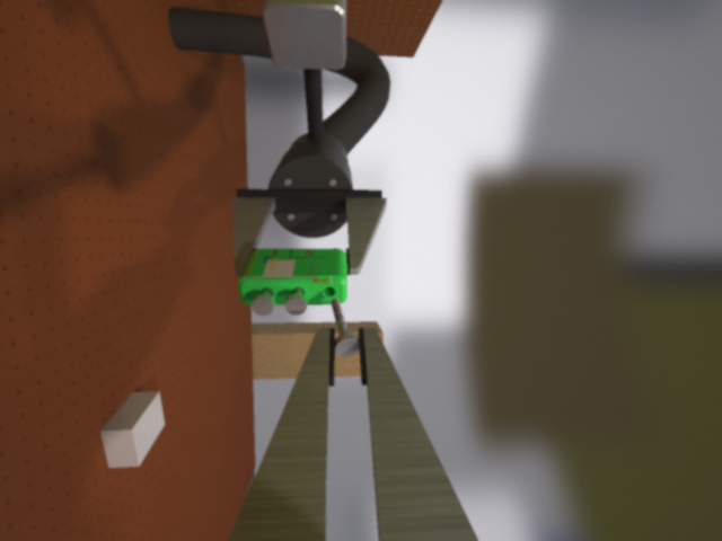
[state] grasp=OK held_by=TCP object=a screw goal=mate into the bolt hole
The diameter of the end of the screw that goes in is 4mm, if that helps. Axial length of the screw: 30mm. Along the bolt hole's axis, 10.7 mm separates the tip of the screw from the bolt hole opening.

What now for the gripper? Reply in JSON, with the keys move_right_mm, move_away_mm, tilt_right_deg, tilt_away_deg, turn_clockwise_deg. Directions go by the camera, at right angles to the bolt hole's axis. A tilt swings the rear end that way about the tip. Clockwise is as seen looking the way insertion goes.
{"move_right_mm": -2.8, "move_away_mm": 2.2, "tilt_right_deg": -9, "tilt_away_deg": 0, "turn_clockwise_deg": 0}
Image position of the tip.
[335, 301]
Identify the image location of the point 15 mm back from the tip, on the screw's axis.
[340, 323]
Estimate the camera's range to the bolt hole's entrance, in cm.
16.8 cm
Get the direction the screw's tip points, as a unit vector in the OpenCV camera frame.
[-0.22, -0.51, 0.83]
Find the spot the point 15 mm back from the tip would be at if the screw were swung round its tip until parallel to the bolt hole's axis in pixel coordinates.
[334, 323]
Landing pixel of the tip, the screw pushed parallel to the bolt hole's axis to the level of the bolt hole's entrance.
[335, 288]
